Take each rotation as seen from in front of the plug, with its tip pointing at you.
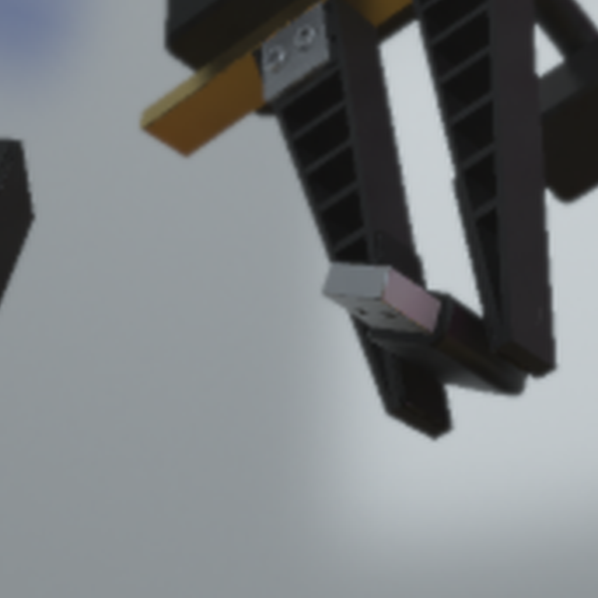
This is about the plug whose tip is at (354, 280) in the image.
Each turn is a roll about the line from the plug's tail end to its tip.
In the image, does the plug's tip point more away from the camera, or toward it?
toward

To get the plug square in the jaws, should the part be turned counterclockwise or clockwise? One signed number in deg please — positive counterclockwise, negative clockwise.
32

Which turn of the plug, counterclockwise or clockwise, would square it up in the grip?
counterclockwise
